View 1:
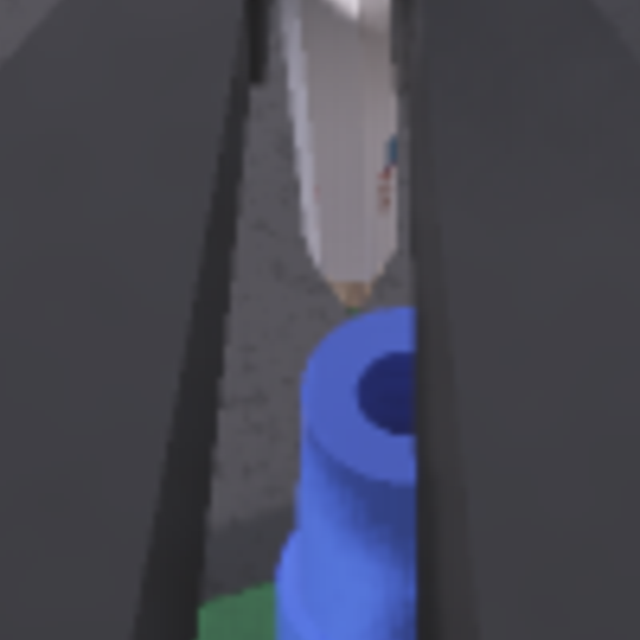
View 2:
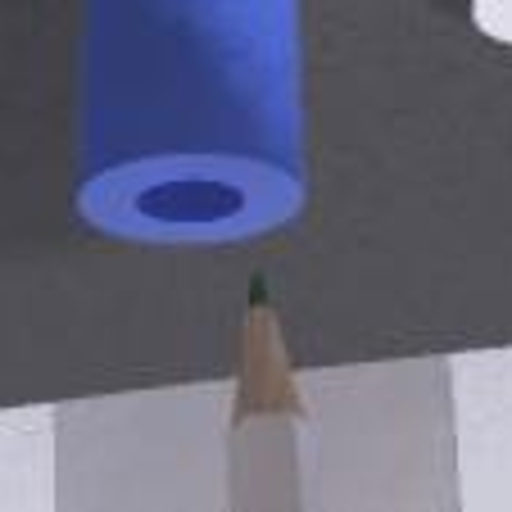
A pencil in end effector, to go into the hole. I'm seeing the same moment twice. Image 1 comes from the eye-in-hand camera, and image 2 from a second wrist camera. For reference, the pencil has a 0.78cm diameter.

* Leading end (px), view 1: (354, 312)
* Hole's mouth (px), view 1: (407, 392)
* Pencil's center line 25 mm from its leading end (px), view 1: (348, 200)
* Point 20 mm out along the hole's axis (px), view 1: (421, 275)
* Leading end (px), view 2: (256, 275)
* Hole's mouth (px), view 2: (190, 202)
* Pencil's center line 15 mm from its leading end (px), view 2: (268, 424)
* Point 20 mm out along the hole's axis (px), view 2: (194, 422)
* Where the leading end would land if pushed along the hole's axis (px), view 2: (255, 222)
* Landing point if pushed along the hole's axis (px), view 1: (352, 341)
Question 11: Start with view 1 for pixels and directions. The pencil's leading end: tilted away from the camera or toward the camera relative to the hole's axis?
Away
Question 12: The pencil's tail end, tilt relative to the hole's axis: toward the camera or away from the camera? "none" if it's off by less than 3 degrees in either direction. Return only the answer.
Toward
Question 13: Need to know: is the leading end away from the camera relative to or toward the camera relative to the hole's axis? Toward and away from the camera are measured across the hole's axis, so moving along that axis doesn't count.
Away
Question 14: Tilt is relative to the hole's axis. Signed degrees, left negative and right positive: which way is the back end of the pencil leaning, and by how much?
-2°
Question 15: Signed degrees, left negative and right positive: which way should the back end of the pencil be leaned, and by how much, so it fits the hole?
+2°
